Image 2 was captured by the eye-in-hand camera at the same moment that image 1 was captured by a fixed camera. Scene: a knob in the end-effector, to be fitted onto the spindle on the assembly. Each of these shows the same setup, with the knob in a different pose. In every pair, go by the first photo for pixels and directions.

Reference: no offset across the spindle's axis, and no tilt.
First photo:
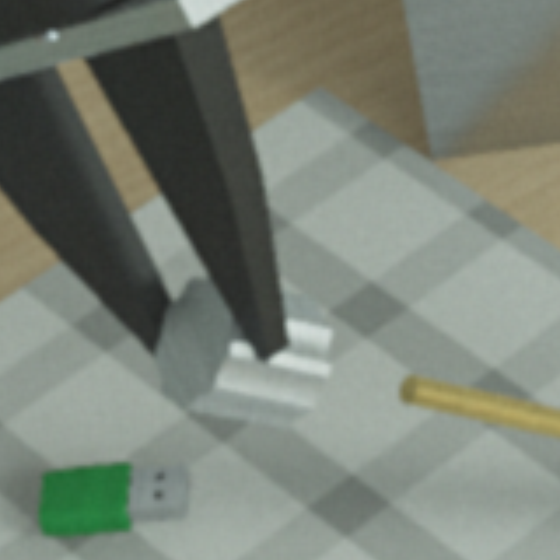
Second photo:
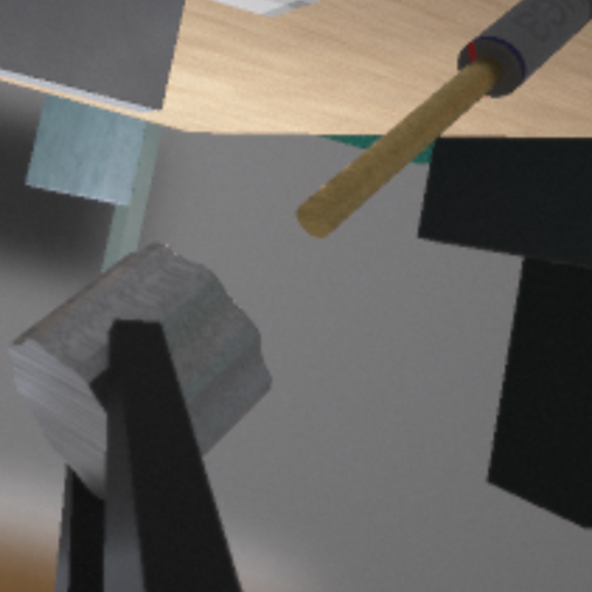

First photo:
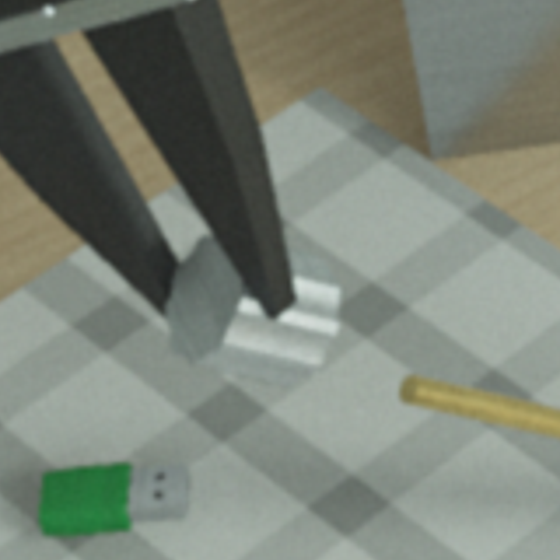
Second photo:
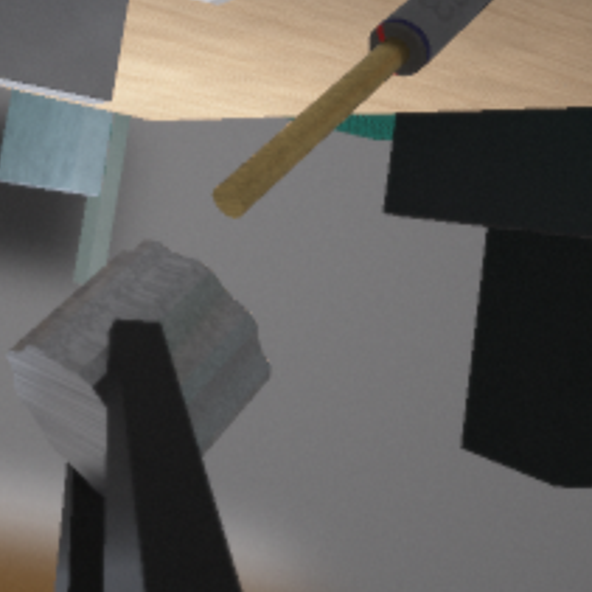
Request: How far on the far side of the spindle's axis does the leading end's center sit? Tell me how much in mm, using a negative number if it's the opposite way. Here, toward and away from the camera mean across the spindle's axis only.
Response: 6.6

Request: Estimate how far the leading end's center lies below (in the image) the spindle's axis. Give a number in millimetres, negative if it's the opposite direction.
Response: -7.4
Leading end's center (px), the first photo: (301, 321)
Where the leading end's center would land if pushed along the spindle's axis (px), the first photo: (397, 344)

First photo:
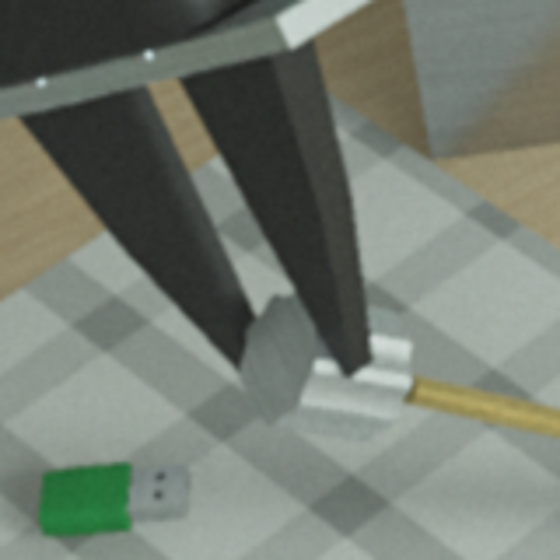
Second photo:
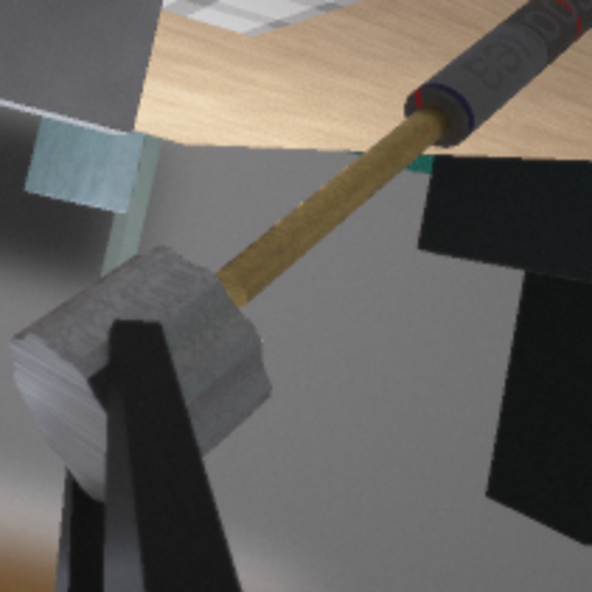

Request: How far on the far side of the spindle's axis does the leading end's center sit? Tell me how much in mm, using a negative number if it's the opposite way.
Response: 0.3

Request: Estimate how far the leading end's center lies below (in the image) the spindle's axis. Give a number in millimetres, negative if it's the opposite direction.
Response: -1.1
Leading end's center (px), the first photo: (374, 374)
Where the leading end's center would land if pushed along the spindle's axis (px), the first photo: (409, 382)

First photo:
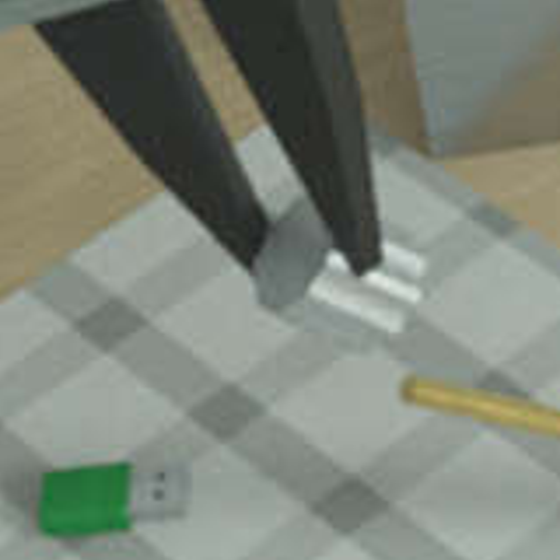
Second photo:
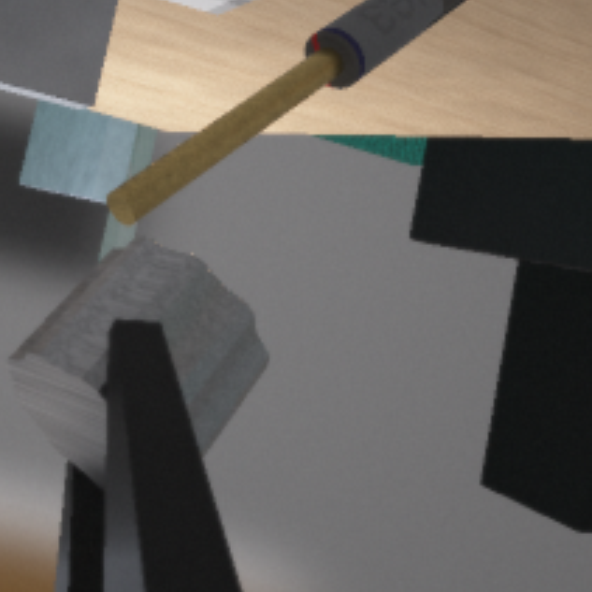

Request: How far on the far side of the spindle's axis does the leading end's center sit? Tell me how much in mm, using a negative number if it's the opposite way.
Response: 6.9

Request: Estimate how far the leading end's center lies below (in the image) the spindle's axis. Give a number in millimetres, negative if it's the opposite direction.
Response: -16.1
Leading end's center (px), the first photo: (384, 292)
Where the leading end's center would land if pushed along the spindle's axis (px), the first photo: (408, 298)
